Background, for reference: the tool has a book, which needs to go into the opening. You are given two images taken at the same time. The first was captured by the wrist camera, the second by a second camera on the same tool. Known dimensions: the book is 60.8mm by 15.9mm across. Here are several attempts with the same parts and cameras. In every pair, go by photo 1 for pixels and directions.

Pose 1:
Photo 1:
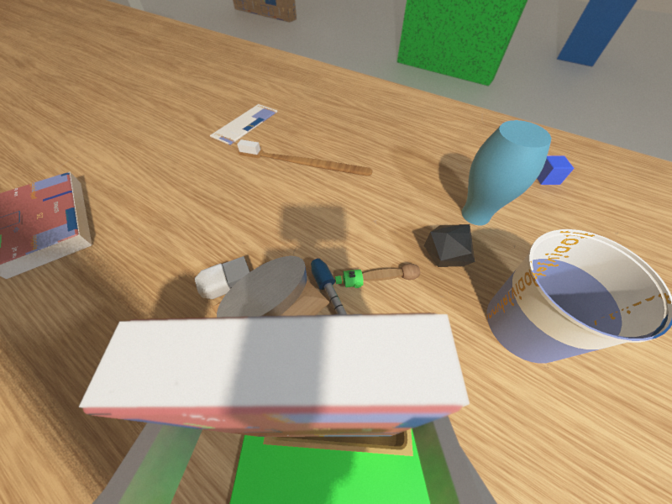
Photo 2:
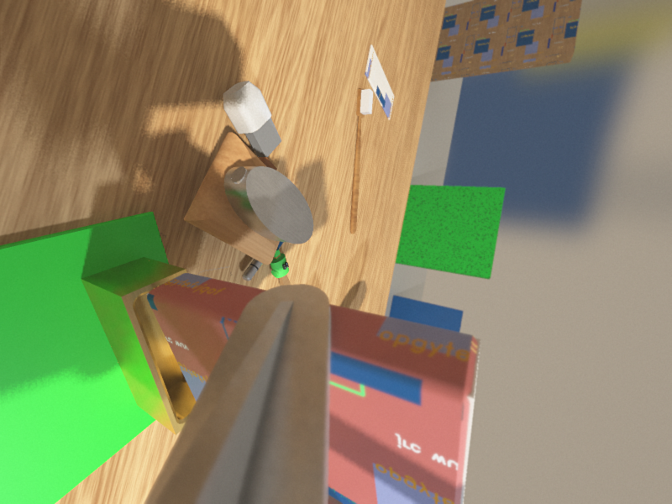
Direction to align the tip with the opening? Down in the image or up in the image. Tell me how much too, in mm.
down, 1.2 mm
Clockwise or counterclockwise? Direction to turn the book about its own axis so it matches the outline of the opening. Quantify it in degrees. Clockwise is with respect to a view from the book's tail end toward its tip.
clockwise, 4 degrees
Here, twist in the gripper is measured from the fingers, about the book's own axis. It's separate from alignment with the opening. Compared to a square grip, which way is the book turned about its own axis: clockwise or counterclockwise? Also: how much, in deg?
0 degrees
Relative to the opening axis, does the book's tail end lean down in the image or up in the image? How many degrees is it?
0 degrees
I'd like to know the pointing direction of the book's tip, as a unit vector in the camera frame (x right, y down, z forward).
[0.06, 0.58, 0.81]

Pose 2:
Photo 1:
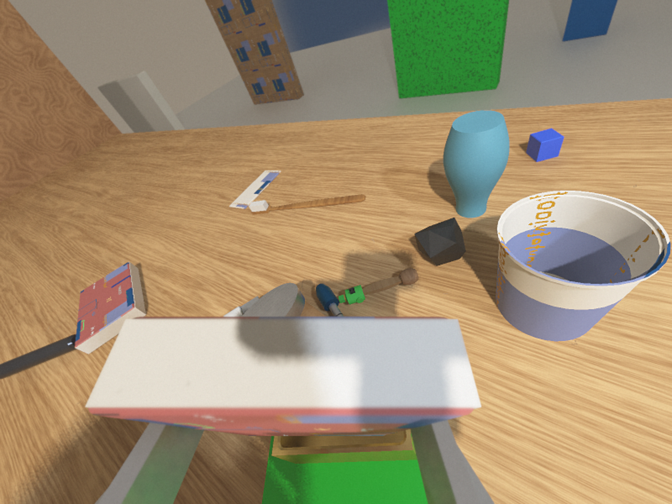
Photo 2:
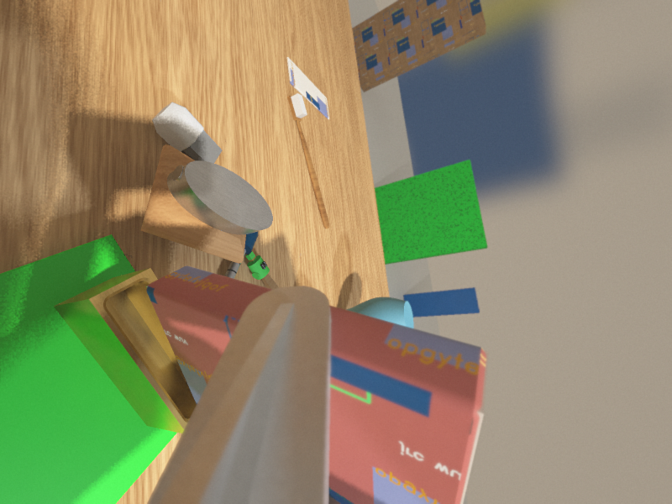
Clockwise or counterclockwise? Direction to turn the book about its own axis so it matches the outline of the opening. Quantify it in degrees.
counterclockwise, 1 degree
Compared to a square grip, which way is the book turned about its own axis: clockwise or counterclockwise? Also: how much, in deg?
0 degrees
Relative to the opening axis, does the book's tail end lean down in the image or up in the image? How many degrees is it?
down, 8 degrees
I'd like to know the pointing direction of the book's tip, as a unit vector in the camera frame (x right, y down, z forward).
[0.00, 0.58, 0.81]
